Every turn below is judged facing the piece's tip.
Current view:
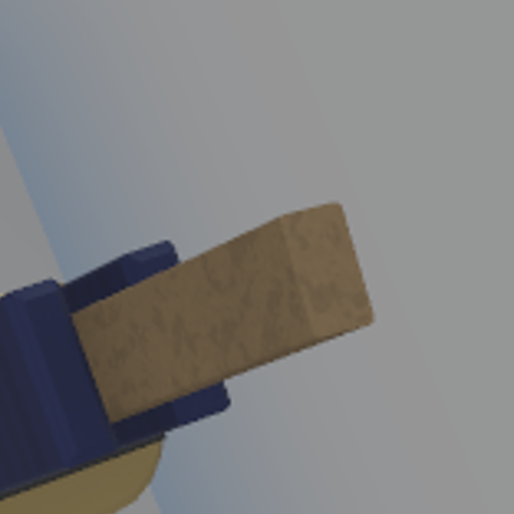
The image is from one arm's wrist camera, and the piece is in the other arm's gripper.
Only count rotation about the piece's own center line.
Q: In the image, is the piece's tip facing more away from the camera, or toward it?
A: toward
